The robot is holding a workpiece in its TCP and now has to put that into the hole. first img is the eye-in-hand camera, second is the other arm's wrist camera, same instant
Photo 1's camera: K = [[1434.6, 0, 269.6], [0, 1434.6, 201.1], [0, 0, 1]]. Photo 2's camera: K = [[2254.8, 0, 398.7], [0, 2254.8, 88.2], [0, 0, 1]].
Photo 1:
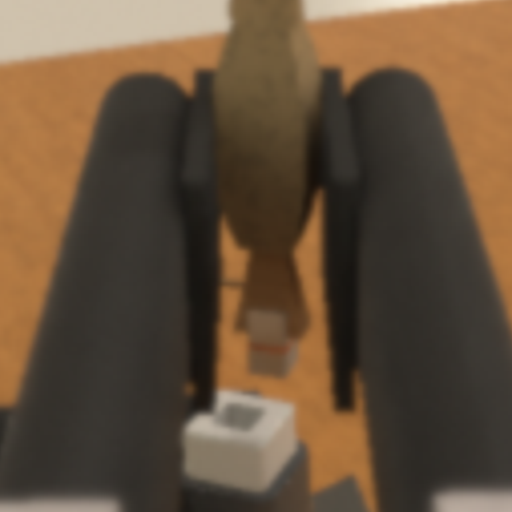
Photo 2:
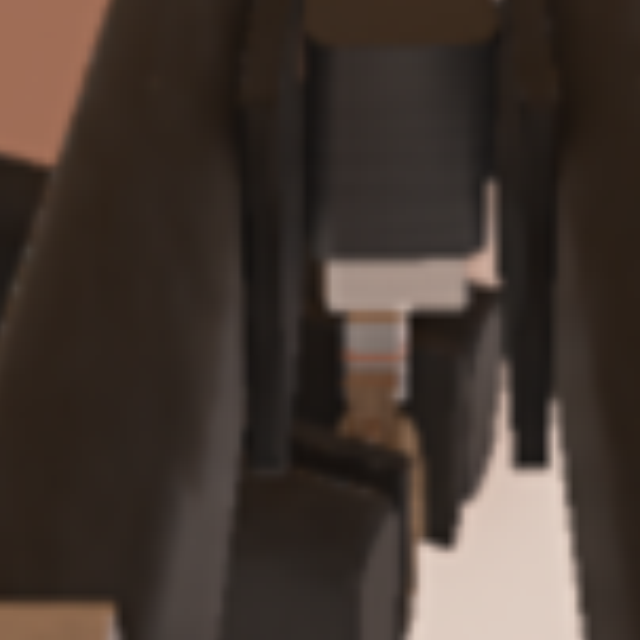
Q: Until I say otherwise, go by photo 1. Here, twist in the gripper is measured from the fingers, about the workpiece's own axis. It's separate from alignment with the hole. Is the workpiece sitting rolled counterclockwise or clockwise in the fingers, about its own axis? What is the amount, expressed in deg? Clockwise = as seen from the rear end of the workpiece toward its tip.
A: Clockwise, 18°
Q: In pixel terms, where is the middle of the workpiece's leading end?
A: (273, 367)
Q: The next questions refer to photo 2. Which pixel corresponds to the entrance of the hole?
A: (393, 268)
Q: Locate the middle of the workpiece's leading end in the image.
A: (376, 303)
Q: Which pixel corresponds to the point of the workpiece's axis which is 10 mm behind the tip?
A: (375, 396)
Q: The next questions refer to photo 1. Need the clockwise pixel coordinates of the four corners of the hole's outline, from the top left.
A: (228, 401), (268, 409), (249, 432), (209, 423)
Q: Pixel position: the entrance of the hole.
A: (239, 416)
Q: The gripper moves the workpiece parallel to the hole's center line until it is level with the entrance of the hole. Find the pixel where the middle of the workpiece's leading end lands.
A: (276, 428)
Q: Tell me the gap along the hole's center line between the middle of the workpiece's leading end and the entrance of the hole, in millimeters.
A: 7.8 mm
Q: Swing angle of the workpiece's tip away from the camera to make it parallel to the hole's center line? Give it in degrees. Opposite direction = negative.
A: -1
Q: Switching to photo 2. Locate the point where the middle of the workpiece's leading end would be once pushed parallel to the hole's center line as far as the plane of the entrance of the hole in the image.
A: (377, 224)
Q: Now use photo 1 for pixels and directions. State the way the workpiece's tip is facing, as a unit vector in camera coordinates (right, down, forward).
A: [0.02, 0.91, 0.41]
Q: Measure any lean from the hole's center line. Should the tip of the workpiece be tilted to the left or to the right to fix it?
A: The tip should be tilted to the right.
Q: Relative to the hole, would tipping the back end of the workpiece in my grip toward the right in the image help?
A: No
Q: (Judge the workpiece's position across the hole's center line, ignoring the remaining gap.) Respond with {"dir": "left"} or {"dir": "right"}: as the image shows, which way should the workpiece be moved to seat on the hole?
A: {"dir": "left"}
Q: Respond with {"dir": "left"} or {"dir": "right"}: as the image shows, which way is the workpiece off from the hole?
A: {"dir": "right"}
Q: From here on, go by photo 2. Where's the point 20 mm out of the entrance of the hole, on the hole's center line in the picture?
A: (389, 465)
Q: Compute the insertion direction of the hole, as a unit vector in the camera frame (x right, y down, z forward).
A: [0.02, -0.81, -0.59]
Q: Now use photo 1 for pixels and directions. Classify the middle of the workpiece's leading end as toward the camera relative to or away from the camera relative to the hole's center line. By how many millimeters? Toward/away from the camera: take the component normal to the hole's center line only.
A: Toward, 3.0 mm
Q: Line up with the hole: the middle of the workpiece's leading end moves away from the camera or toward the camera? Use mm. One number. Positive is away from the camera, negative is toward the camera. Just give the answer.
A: 3.0
